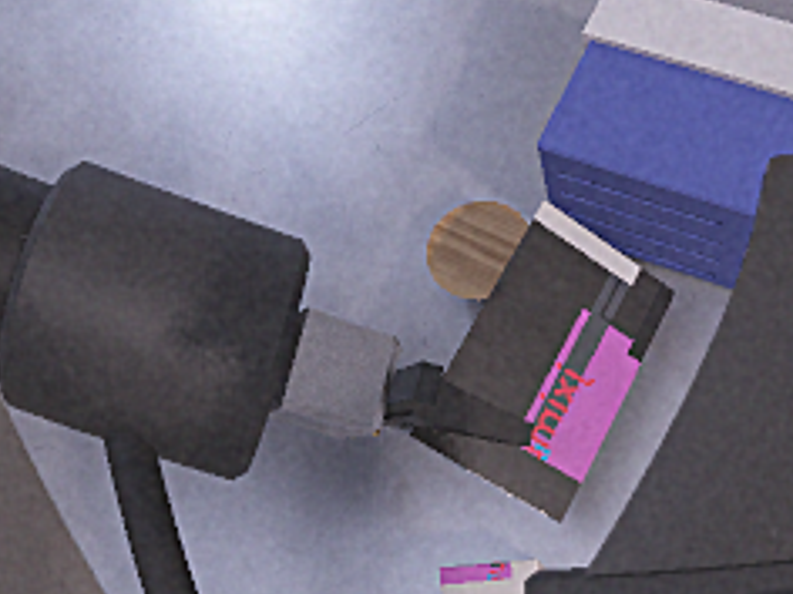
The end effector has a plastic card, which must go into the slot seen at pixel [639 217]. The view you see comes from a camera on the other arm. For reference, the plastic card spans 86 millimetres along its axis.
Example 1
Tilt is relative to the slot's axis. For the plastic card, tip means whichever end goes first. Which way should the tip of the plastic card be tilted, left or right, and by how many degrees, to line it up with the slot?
Left, 4 degrees

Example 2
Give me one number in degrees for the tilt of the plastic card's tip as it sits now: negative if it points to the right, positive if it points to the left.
-4°

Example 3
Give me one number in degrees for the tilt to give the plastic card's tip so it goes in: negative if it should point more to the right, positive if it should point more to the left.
+4°

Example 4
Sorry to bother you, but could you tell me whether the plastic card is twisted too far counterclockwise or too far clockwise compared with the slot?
Clockwise

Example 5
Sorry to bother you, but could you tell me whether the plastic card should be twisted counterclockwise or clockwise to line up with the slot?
Counterclockwise

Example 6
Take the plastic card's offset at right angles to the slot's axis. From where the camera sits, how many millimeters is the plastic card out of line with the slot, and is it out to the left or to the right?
4.7 mm, to the left

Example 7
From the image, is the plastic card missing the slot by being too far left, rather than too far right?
Yes

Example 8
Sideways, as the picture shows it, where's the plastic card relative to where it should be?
Too far left
